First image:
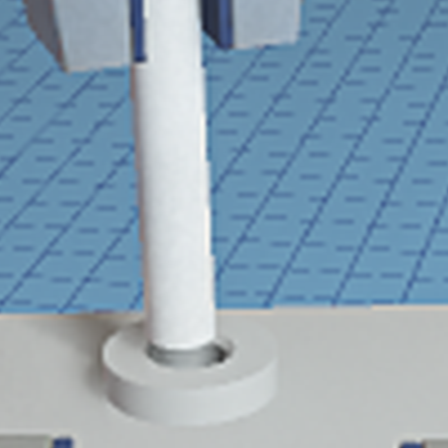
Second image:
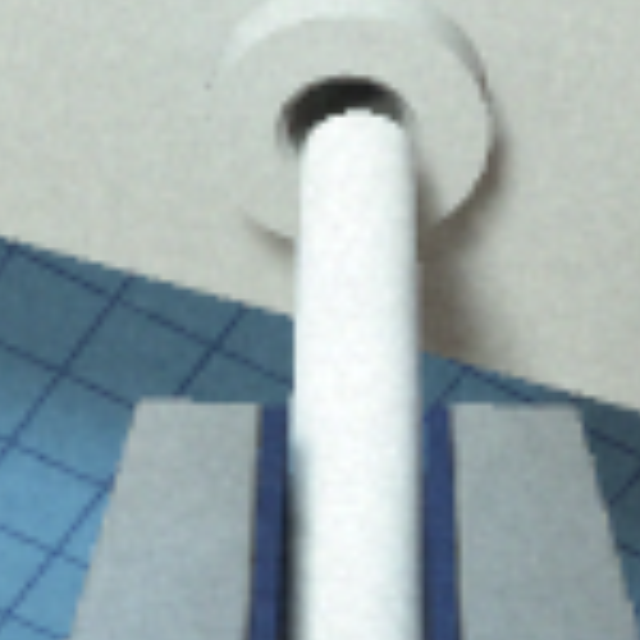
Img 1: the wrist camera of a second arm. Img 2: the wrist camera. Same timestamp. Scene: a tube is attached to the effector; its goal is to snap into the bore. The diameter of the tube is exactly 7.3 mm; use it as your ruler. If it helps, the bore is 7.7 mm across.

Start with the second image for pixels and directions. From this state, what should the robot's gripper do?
Move the tube 0.8 mm left and 0.7 mm to the near side. Then guide it straight in.
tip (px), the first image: (180, 333)
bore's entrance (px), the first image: (190, 349)
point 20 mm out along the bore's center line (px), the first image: (181, 170)
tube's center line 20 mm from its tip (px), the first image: (170, 154)
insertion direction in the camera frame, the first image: [0.05, 0.91, 0.42]
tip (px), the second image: (358, 158)
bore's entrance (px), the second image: (347, 136)
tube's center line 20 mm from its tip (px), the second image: (356, 357)
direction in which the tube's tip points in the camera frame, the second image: [0.04, -0.60, 0.80]
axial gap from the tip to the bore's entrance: 1.6 mm
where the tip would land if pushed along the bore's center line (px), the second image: (358, 144)
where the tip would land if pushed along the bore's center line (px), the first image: (181, 347)
